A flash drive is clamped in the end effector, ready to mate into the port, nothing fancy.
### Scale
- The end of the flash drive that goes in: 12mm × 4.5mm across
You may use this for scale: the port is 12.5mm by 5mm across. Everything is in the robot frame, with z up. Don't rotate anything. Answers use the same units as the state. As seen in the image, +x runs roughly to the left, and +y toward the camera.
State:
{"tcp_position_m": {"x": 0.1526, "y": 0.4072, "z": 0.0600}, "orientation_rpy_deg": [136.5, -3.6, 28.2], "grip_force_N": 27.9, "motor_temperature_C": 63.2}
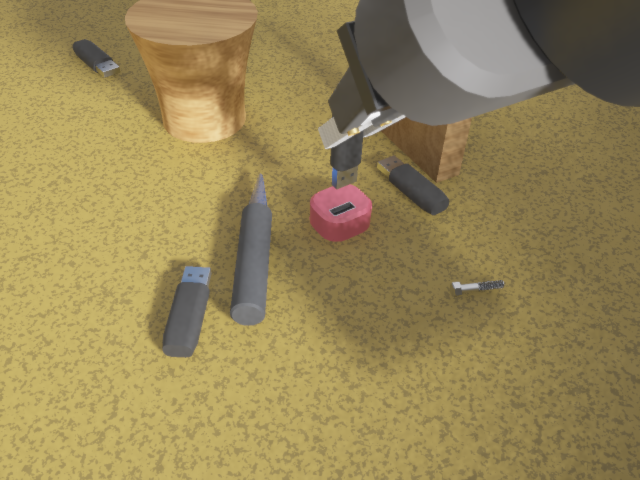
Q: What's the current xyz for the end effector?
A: {"x": 0.1526, "y": 0.4072, "z": 0.0600}
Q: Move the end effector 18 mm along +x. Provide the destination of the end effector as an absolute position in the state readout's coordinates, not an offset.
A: {"x": 0.1706, "y": 0.4072, "z": 0.0600}
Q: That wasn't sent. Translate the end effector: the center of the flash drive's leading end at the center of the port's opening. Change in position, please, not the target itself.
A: {"x": 0.0001, "y": -0.0001, "z": -0.0163}
